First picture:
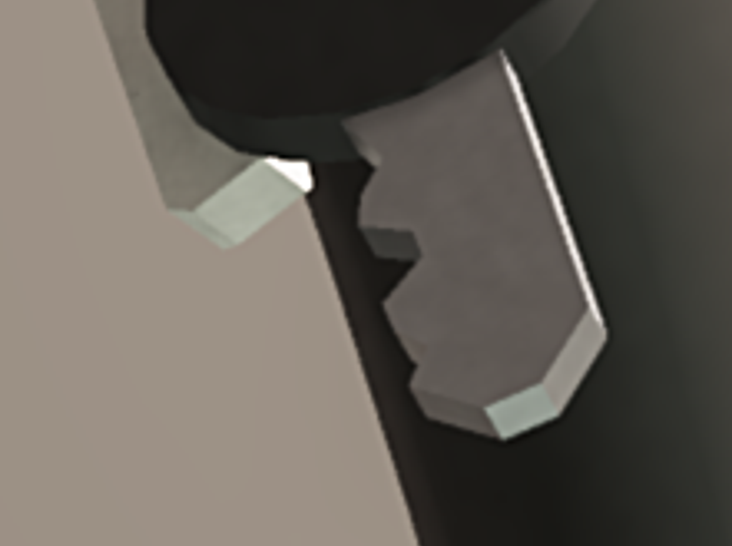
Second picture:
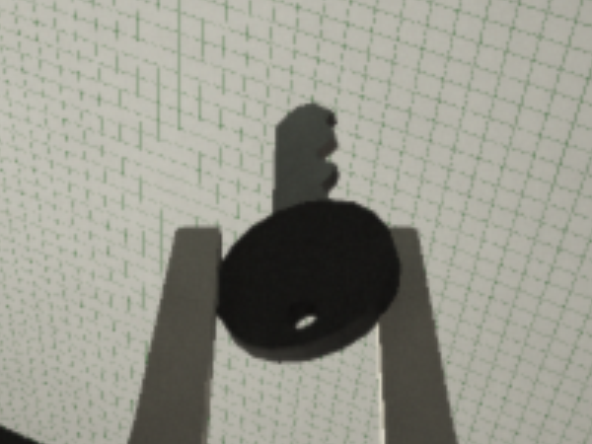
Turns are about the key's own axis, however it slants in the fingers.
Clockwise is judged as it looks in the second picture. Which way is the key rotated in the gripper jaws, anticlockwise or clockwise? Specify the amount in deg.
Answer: 18.2° anticlockwise
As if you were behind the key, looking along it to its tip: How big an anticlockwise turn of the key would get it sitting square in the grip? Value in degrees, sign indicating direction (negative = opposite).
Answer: -18.2
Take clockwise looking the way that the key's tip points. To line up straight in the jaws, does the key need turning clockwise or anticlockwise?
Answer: Clockwise
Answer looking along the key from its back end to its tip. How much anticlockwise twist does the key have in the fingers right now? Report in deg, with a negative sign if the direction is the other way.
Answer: 18.2
